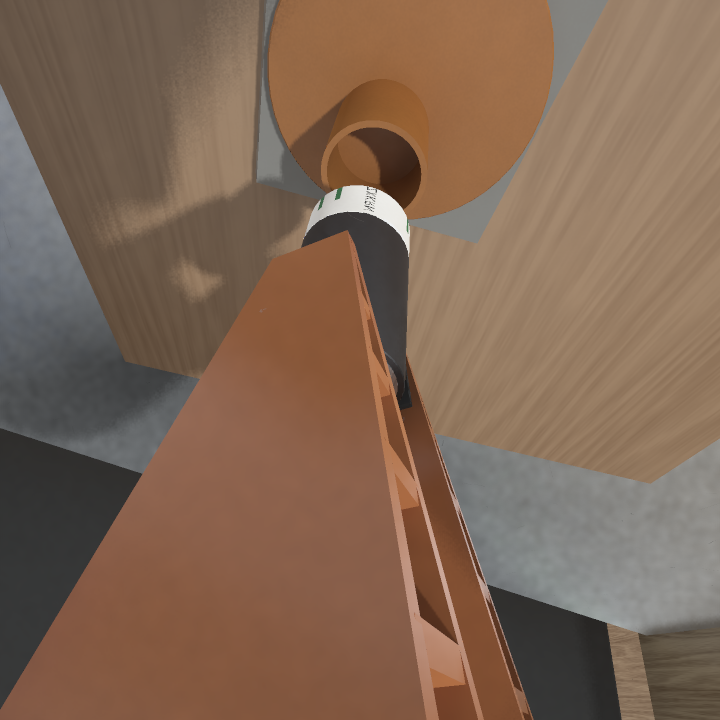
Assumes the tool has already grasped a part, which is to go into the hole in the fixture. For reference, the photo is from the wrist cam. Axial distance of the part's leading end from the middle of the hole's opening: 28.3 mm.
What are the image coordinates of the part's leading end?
(359, 232)
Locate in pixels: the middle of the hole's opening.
(373, 176)
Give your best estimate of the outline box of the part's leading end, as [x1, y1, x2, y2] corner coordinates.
[309, 184, 409, 273]
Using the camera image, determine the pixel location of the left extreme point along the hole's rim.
(327, 166)
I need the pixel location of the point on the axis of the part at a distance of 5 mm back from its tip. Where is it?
(357, 243)
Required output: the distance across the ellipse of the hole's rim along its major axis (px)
95
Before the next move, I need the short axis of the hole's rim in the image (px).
90
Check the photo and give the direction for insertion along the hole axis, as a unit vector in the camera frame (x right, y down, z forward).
[0.11, -0.76, 0.64]
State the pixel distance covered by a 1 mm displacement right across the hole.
3.4
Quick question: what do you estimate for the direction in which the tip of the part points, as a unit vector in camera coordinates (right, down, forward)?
[0.09, -0.75, 0.66]
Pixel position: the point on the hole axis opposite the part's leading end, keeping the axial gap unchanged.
(363, 231)
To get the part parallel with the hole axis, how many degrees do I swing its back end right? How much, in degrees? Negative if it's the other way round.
-0.9
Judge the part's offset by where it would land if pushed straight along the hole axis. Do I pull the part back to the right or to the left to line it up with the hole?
right
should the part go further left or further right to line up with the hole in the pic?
further right
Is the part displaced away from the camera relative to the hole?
Yes
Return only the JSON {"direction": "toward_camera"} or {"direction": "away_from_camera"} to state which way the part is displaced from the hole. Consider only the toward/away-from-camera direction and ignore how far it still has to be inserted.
{"direction": "away_from_camera"}
